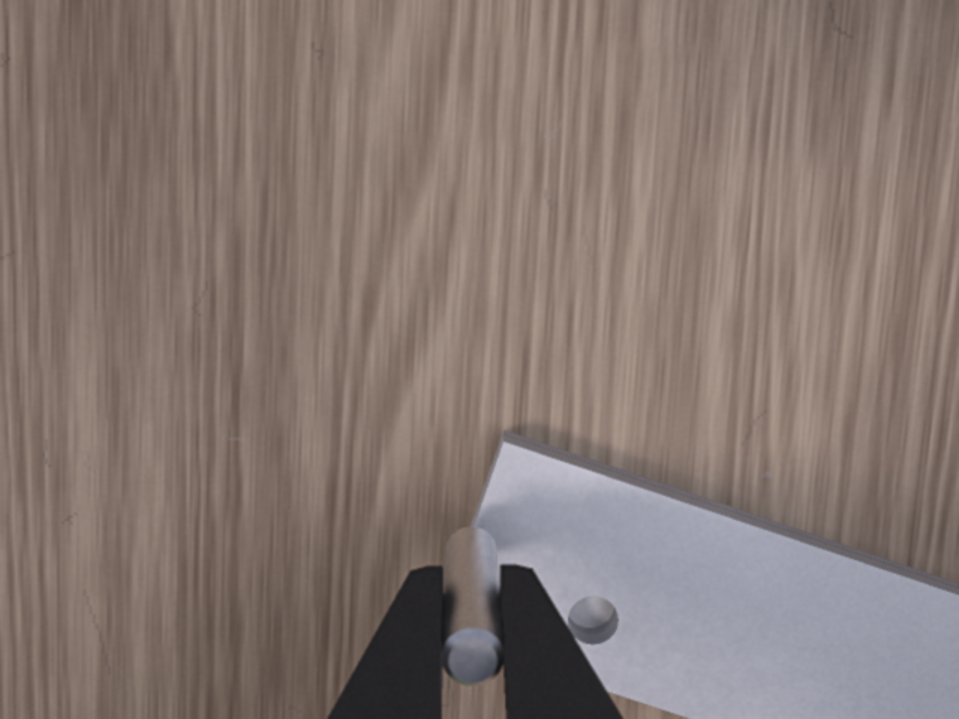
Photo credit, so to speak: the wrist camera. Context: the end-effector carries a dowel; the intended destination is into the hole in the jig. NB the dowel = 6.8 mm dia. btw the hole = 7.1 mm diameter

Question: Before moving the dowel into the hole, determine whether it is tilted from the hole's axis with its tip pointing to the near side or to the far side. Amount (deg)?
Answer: 4° to the near side
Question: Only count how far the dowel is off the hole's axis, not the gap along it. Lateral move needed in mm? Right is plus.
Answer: 16.0 mm
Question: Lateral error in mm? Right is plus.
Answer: -16.0 mm
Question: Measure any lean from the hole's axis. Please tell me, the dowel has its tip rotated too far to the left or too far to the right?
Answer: Too far to the left.
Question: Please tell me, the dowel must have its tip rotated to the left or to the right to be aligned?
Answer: To the right.
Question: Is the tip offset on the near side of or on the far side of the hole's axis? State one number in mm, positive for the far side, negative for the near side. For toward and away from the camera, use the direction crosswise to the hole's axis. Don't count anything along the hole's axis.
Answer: -13.6
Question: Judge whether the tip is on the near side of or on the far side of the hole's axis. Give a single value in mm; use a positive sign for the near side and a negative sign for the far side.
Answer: 13.6
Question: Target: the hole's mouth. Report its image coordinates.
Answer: (593, 620)
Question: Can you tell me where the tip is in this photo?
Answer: (471, 548)
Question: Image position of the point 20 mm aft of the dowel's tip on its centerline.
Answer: (472, 612)
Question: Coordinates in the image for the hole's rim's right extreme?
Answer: (618, 618)
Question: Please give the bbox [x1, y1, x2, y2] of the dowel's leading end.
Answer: [451, 530, 490, 566]
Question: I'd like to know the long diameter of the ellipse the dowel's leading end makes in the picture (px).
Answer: 39
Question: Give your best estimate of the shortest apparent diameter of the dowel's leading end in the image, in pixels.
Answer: 36
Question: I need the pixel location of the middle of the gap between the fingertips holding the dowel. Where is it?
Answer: (471, 576)
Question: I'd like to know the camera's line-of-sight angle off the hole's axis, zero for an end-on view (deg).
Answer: 21
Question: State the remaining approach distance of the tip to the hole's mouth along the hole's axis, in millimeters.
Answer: 6.4 mm
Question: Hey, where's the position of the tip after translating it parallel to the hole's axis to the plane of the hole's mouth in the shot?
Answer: (472, 534)
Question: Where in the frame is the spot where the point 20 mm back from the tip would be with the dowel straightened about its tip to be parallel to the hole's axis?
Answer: (466, 600)
